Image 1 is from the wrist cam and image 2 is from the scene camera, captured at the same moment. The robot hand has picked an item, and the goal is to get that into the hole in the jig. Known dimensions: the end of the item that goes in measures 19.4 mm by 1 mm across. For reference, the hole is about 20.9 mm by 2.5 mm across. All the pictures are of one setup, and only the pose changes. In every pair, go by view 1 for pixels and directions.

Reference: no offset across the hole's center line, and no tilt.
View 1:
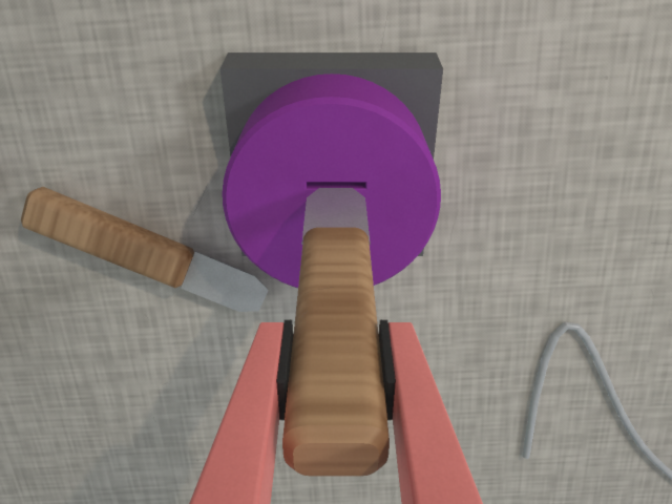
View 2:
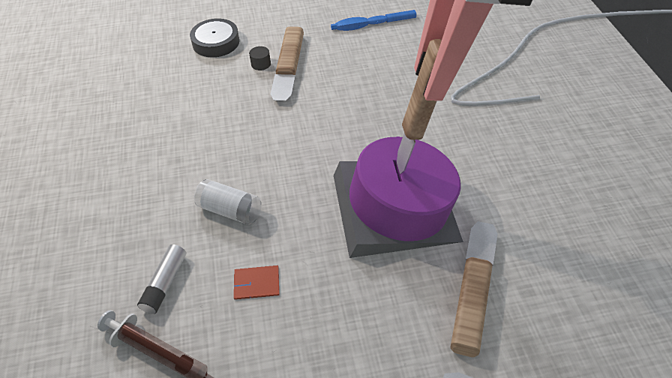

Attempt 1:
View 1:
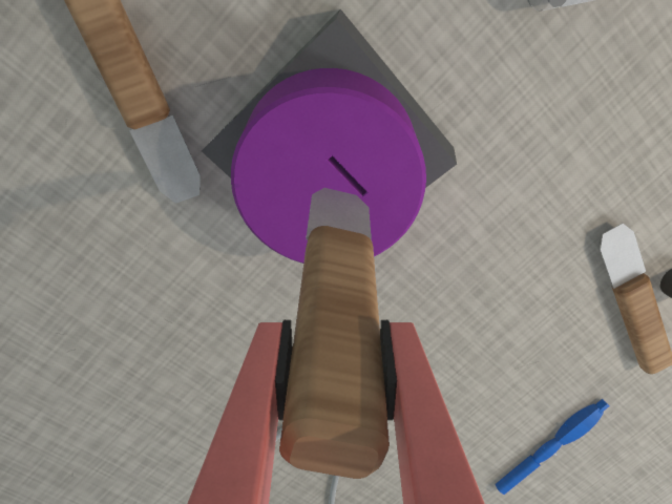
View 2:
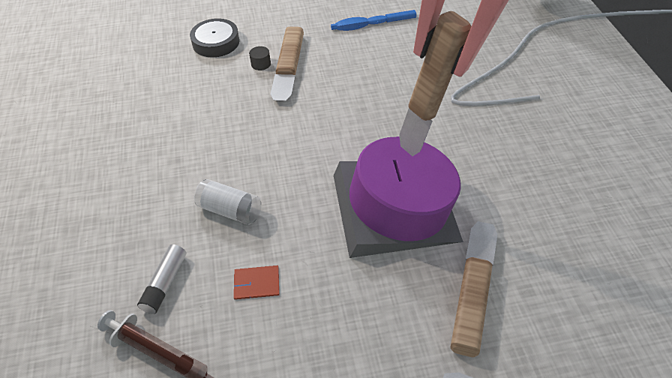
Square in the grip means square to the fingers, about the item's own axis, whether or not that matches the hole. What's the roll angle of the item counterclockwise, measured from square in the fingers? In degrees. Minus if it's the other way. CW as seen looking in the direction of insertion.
-14
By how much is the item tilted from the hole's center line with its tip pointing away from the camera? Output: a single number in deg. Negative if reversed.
+1
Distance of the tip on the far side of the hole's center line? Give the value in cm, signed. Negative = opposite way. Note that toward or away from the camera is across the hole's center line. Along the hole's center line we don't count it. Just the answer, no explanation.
-0.6
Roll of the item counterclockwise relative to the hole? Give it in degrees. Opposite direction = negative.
+34
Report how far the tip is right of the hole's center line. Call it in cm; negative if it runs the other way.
-0.3
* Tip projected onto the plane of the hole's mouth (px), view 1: (340, 162)
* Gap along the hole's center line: 2.6 cm

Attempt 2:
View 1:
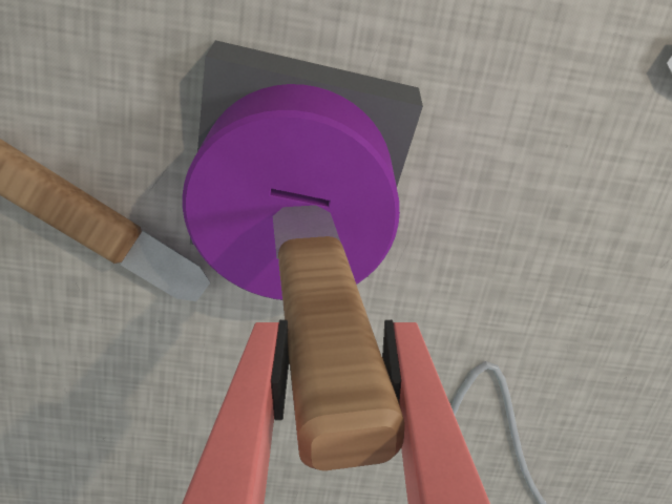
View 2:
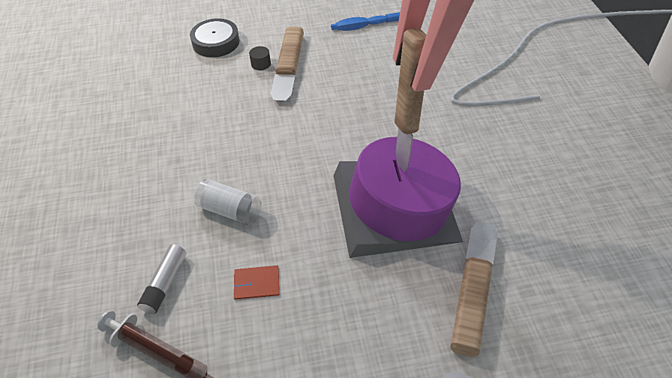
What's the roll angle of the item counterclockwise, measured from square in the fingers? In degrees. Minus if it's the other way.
0
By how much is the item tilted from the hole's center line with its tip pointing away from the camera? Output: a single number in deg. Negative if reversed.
+7
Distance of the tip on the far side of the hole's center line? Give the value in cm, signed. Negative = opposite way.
+0.2
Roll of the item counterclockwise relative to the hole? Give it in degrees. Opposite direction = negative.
+13
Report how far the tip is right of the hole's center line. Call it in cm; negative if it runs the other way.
0.0
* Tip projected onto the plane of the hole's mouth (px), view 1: (300, 203)
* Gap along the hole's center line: 0.3 cm

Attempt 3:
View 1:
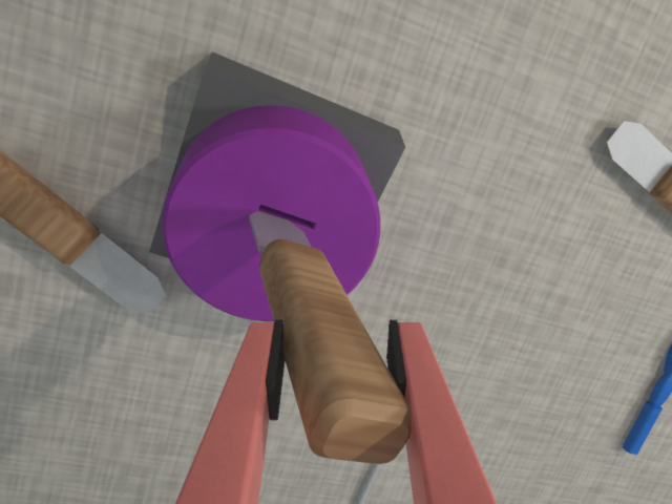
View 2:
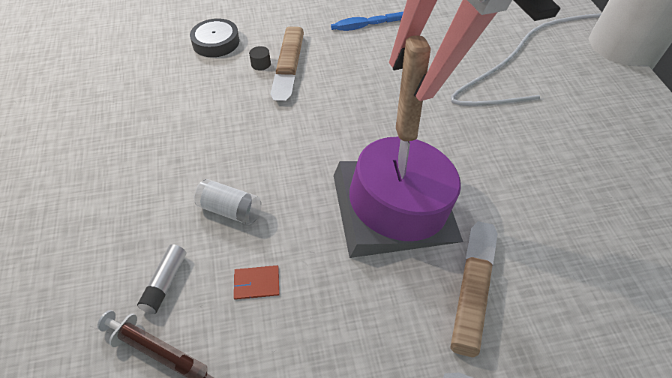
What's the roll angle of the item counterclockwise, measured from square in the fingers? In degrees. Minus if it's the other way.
-24
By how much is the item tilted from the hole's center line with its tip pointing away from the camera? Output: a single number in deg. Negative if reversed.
+4
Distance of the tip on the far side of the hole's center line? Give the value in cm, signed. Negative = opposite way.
-0.1
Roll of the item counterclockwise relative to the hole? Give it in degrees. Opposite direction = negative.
-1
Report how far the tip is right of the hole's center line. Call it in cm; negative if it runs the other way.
-0.5
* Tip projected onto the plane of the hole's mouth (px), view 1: (273, 214)
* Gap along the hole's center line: 0.2 cm

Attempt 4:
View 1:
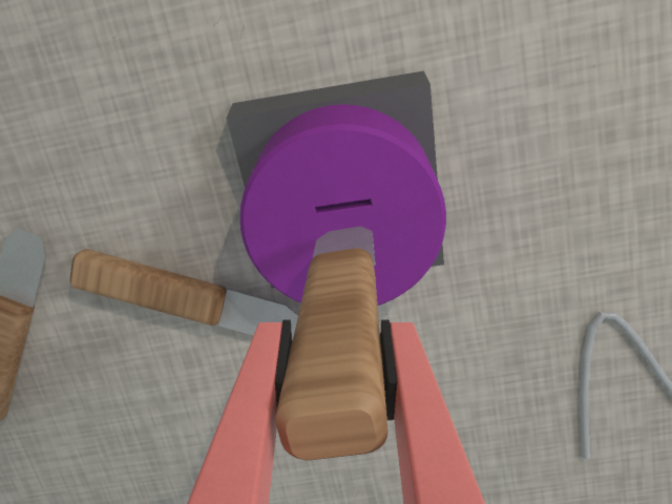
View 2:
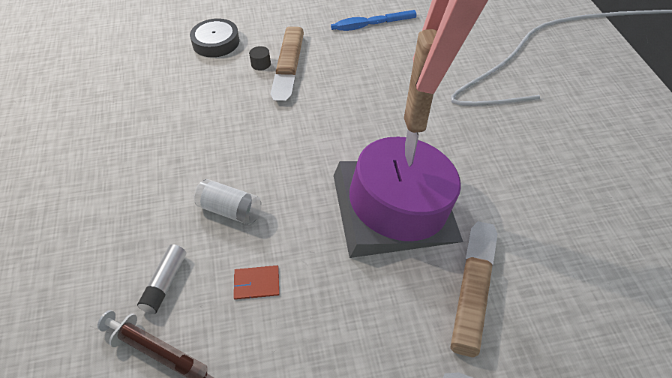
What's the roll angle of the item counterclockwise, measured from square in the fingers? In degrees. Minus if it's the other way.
+10
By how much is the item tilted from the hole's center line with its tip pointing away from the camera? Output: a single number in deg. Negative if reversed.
+7
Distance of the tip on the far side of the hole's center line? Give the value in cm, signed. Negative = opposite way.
+0.5
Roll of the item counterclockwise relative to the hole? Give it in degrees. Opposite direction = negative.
+1
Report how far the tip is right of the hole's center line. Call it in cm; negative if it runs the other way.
+0.1
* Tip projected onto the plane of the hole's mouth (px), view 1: (344, 218)
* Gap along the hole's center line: 1.0 cm
